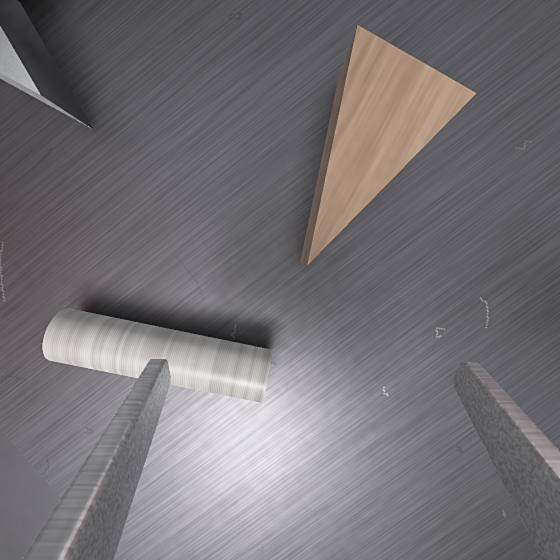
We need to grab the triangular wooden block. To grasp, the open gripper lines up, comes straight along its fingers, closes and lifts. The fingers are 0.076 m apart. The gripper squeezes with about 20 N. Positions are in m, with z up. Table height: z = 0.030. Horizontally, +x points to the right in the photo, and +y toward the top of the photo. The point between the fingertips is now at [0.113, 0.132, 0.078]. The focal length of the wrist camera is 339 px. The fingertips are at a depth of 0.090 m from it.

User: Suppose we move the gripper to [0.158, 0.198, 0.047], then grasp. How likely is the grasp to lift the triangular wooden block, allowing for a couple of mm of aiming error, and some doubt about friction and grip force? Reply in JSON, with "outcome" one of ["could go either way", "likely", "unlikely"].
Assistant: {"outcome": "could go either way"}

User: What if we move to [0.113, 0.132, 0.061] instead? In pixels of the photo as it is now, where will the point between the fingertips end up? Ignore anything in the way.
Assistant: [307, 351]

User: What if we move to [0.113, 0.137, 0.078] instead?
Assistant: [313, 351]
